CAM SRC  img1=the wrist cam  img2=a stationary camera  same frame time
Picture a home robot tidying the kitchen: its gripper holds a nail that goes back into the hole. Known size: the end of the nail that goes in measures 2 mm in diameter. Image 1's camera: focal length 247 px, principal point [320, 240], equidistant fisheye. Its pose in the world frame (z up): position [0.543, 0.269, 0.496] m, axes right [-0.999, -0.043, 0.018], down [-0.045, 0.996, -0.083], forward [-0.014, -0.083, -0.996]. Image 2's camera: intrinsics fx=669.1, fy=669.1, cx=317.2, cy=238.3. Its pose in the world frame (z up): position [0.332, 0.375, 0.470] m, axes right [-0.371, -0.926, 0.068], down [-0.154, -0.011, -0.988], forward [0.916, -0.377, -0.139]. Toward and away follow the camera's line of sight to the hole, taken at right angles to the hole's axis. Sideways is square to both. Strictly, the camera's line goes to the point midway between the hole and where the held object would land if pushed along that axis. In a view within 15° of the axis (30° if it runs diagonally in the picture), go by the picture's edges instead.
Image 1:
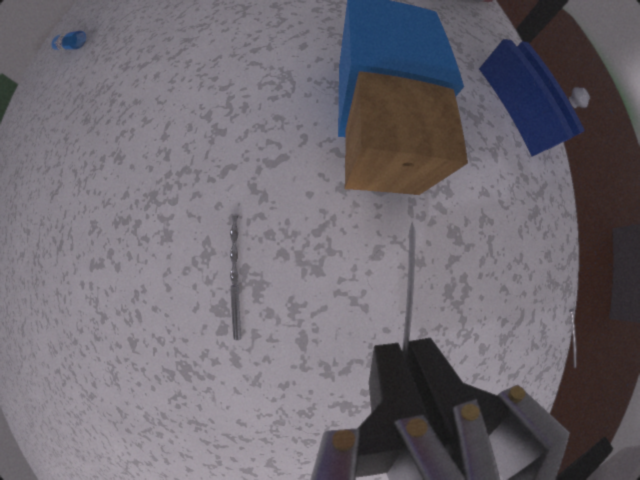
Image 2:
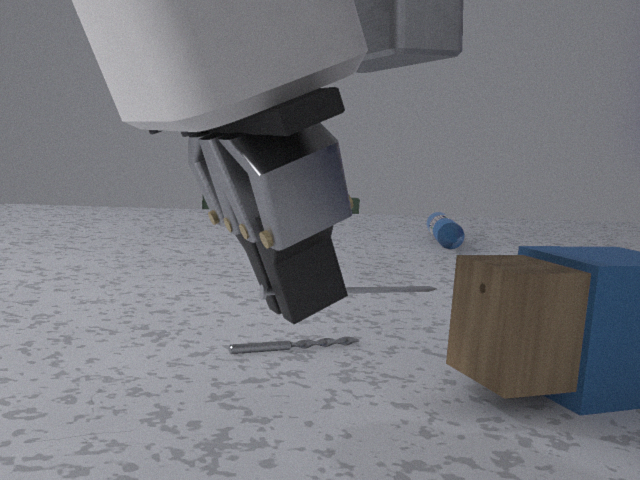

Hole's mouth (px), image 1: [407, 165]
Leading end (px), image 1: [412, 221]
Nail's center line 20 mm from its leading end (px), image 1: [410, 288]
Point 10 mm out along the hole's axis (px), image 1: [409, 195]
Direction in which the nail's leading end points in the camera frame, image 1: [0.04, -1.00, 0.08]
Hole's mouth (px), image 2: [481, 288]
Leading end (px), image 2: [436, 288]
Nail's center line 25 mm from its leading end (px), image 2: [367, 290]
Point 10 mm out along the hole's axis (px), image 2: [456, 288]
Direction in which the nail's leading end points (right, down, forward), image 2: [0.93, 0.01, 0.38]
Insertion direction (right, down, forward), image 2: [0.93, 0.01, 0.38]
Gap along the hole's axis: 18.2 mm
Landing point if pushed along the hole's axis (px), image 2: [483, 287]
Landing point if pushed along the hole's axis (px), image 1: [410, 165]
